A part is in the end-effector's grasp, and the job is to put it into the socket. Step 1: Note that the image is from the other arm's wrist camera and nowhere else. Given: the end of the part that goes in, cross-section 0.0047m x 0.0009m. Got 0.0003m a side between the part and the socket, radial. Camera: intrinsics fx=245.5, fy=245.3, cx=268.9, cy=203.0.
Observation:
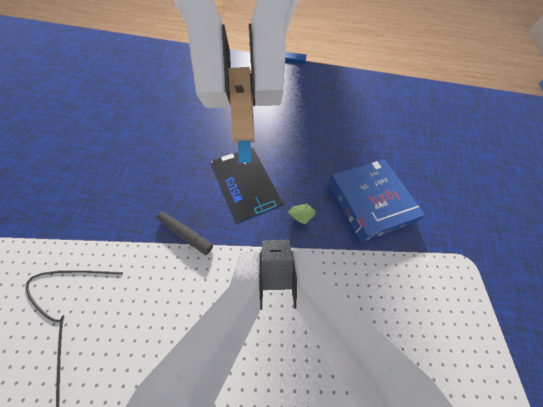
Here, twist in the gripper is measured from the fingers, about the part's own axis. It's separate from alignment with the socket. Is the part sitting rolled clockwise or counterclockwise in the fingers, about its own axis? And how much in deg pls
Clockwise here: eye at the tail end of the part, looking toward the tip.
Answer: Unclear from this view: probably between 33° clockwise and 4° counterclockwise. A closer look or another angle would help.
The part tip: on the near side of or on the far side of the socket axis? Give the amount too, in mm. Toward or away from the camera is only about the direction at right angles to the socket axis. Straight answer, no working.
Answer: 3.0 mm to the near side
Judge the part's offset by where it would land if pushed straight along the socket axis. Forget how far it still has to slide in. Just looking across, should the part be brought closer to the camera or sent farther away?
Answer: farther away
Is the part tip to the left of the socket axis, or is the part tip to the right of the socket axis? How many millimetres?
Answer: 11.1 mm left
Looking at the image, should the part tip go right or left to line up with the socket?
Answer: right
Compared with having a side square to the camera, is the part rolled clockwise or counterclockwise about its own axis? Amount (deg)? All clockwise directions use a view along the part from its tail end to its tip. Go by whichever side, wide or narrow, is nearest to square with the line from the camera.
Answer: Hard to tell from this view: probably between 16° clockwise and 21° counterclockwise. I'd look again from closer, or from another side.
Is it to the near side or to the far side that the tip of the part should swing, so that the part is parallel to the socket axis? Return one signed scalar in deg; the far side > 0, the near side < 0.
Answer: 20
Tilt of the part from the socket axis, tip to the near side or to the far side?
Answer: near side
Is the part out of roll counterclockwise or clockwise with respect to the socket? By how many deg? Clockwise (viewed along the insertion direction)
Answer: Unclear from this view: somewhere between 28° clockwise and 9° counterclockwise. I'd look again from closer, or from another side.
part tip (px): [245, 162]
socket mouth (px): [275, 250]
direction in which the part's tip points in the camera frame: [0.05, 1.00, 0.05]
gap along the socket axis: 40.8 mm
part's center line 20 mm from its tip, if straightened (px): [241, 104]
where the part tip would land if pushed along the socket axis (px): [250, 255]
